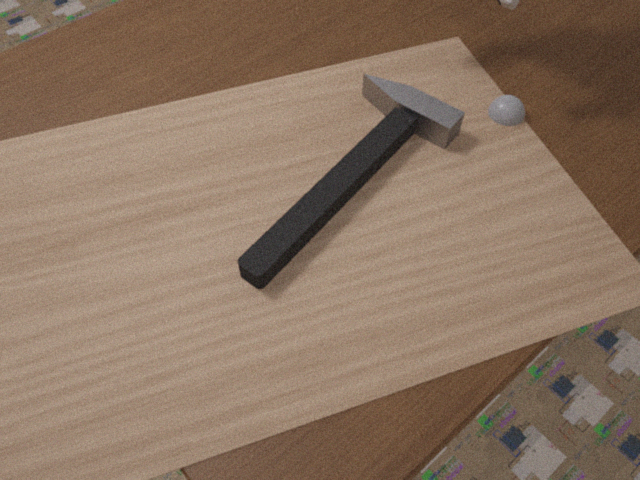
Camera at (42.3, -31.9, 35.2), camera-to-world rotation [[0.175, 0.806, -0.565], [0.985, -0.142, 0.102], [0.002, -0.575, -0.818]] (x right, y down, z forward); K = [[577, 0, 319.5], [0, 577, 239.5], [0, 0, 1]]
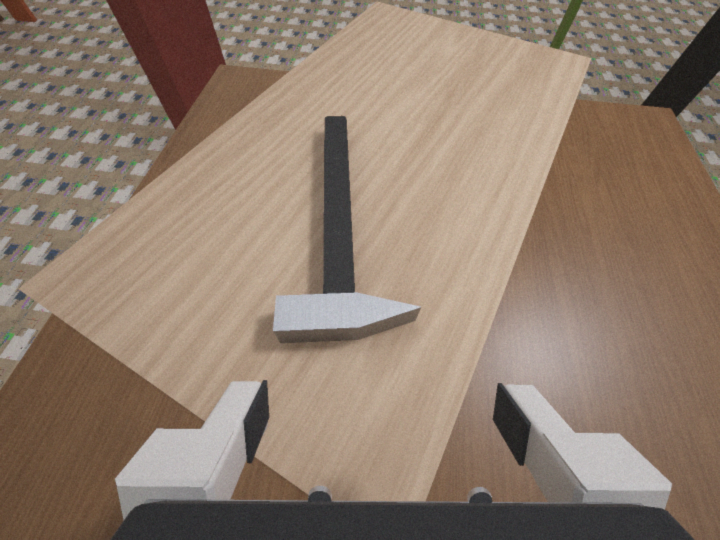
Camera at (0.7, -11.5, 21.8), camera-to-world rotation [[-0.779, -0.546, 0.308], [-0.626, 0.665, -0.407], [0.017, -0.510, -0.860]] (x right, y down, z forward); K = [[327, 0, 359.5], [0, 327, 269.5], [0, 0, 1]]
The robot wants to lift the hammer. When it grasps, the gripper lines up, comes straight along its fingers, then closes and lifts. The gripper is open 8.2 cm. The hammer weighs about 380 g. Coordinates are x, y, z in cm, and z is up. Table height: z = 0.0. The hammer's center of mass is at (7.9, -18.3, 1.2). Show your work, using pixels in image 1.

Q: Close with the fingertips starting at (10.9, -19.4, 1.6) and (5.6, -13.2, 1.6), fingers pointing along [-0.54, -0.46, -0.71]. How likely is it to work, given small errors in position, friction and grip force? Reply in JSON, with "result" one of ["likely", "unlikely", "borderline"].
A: Open fingertips: (403, 144) and (457, 91)
Their height above the table: 1.6 cm
Way in: clear.
The fingers overlap it by 2.0 cm from their tips.
Width at the pads: 2.3 cm
Once gripped, the pads press on it head-on.
Weight: about 380 g
Center of mass: (407, 120)
The pads can hold that.
Answer: {"result": "likely"}
